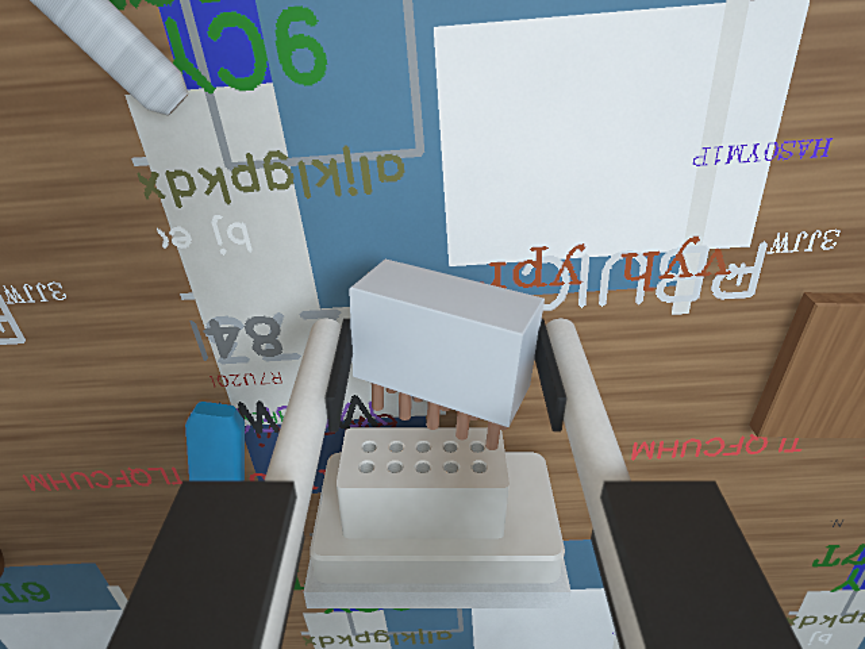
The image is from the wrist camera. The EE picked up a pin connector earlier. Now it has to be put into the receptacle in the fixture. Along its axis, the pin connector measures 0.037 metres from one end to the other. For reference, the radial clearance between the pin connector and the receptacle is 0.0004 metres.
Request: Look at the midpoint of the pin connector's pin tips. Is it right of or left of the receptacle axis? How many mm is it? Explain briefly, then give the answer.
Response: Leading end at (439, 416), receptacle at (423, 456)
Gap along the axis ≈ 21.2 mm
Pushed straight in, it lands at (438, 473)
Its miss has a component of 15.4 px right
Scale that way ≈ 3.5 px/mm
Offset = 15.4 / 3.5 = 4.4 mm
So: right, 4.4 mm
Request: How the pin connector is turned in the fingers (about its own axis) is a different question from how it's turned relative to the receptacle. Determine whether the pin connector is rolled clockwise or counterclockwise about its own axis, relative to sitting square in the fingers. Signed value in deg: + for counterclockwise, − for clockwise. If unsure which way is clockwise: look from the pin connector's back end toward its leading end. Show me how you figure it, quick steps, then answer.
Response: Across its leading end, its midline runs from (380, 396) to (502, 437)
Square in the fingers, that would run from (372, 414) to (505, 418)
So it's rolled about 24° clockwise
So: -24
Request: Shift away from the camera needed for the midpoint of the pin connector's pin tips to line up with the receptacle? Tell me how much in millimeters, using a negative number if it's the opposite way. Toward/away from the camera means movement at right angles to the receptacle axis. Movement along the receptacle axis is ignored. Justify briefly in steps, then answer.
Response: Leading end at (439, 416), receptacle at (423, 456)
Gap along the axis ≈ 21.2 mm
Pushed straight in, it lands at (438, 473)
Its miss has a component of 16.9 px towards the camera
Scale that way ≈ 2.6 px/mm
Offset = 16.9 / 2.6 = 6.5 mm
So: +6.5
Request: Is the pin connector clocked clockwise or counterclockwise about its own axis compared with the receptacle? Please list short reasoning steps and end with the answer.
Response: Across its leading end, its midline runs from (380, 396) to (502, 437)
Matched to the receptacle, that would run from (372, 414) to (505, 418)
So it's rolled about 24° clockwise
So: clockwise
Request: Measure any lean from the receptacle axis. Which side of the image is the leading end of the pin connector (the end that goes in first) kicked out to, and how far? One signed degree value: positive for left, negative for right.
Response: 2°
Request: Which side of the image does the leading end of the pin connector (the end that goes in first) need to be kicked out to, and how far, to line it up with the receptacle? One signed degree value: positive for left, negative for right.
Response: -2°
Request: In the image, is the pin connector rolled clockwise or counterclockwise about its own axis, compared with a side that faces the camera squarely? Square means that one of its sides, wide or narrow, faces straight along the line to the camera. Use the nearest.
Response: clockwise
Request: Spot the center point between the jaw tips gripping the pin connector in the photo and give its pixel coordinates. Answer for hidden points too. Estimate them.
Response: (443, 333)
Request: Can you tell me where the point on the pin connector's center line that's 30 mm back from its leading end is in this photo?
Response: (445, 319)
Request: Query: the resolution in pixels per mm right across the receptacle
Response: 3.4
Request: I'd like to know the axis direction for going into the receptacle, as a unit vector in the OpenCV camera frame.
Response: [0.00, 0.83, 0.55]
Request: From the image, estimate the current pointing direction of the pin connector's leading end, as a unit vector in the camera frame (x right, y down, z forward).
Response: [-0.04, 0.83, 0.55]
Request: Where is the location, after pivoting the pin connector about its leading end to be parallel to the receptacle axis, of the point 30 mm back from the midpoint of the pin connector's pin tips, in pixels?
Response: (440, 319)
